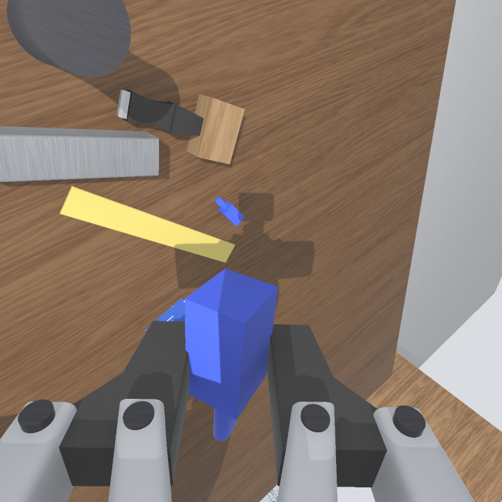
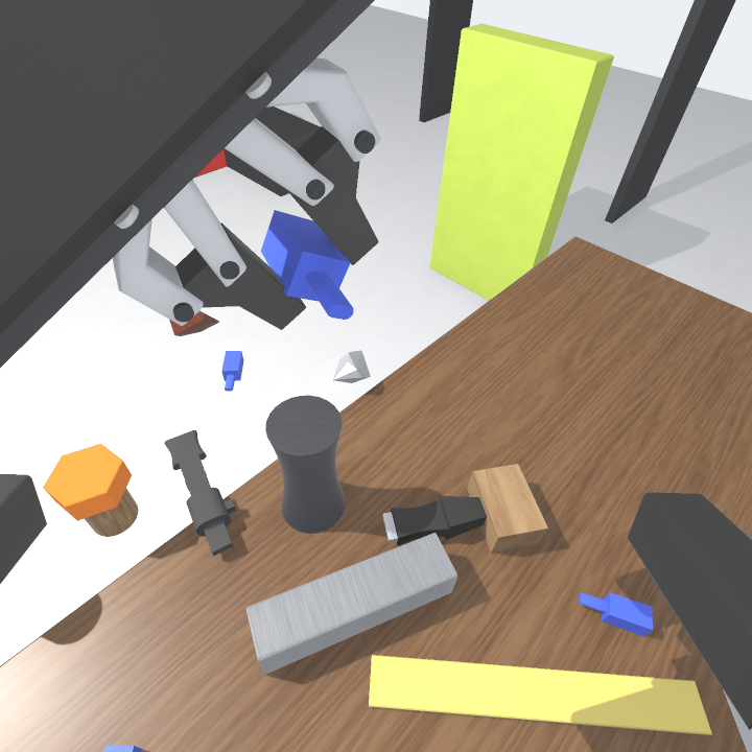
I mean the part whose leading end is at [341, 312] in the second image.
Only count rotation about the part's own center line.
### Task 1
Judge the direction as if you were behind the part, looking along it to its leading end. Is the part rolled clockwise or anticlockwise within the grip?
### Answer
Clockwise
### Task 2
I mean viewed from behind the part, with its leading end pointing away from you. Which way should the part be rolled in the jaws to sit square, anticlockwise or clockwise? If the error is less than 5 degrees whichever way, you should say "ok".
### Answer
Anticlockwise
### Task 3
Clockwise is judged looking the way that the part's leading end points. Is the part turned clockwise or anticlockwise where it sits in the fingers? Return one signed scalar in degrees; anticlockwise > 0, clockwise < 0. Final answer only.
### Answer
-30
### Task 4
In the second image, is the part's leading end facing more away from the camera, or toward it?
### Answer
Toward
